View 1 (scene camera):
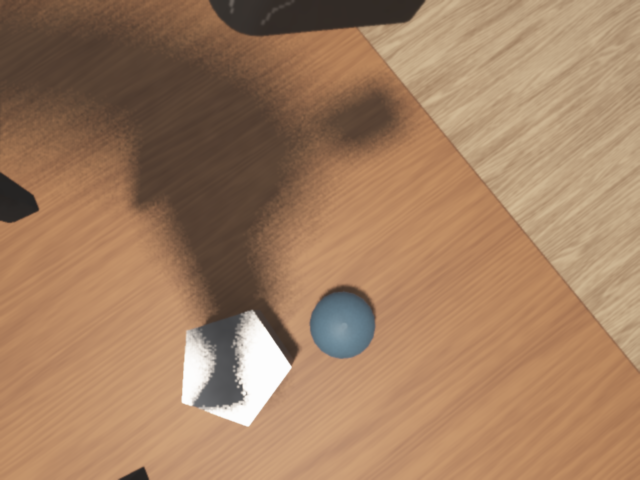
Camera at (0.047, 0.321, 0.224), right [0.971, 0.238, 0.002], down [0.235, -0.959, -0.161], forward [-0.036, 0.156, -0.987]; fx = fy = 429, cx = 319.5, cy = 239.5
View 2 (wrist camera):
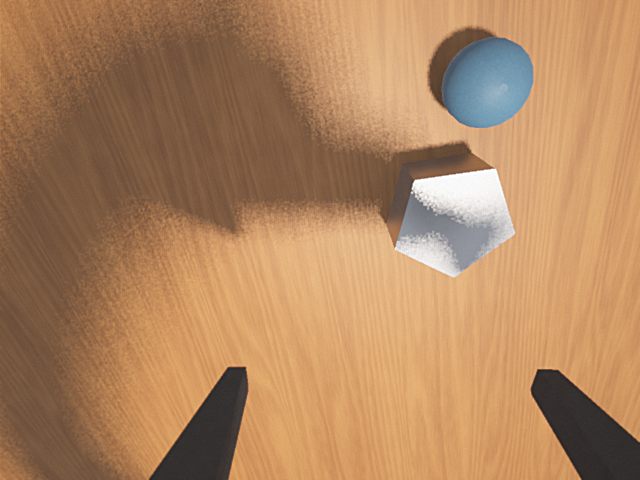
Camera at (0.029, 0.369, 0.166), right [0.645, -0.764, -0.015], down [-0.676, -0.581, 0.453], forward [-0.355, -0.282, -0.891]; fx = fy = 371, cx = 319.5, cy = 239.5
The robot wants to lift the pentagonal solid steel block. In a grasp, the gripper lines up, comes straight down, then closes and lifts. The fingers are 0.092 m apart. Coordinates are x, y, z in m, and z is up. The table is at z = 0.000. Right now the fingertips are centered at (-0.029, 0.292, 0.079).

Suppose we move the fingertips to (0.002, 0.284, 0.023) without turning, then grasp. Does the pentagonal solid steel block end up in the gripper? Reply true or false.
true

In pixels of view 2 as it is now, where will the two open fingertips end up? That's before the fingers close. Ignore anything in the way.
(327, 245) and (539, 246)

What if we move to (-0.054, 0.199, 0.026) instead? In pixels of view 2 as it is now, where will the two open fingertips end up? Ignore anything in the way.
(379, 406) and (549, 408)
